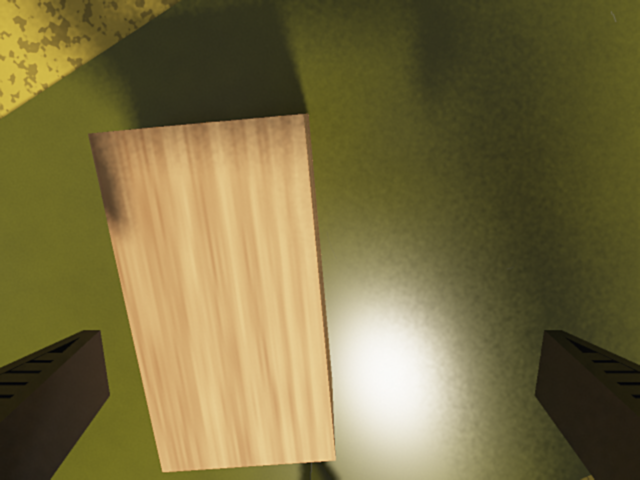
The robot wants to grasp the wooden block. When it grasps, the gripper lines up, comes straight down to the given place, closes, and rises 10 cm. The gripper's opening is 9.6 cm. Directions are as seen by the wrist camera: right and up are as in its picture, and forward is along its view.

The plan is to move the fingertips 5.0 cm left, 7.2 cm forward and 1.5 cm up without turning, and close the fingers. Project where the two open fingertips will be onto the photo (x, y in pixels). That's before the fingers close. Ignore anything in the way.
(63, 271) and (315, 271)

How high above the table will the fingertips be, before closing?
1.6 cm

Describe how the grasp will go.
A finger hits the wooden block on the way in.

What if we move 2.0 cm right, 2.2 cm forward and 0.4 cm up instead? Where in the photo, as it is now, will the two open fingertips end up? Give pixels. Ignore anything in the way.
(216, 324) and (572, 324)

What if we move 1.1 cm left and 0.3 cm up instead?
(54, 350) and (488, 350)
